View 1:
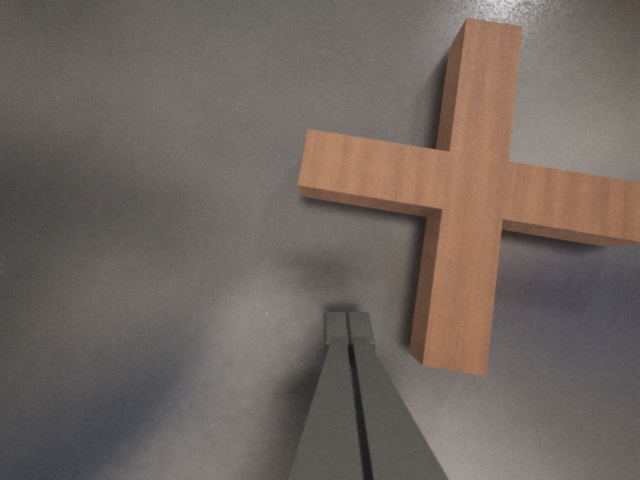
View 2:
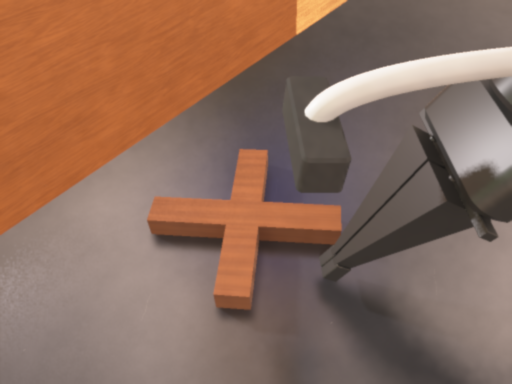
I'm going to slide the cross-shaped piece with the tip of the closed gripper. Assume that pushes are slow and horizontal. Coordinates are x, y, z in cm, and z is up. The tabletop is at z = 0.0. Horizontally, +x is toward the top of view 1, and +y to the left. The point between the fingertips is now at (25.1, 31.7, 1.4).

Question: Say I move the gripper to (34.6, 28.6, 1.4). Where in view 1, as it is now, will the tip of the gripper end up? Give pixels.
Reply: (407, 119)

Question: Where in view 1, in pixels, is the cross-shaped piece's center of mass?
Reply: (465, 190)

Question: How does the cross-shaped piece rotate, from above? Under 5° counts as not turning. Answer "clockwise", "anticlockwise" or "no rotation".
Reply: clockwise
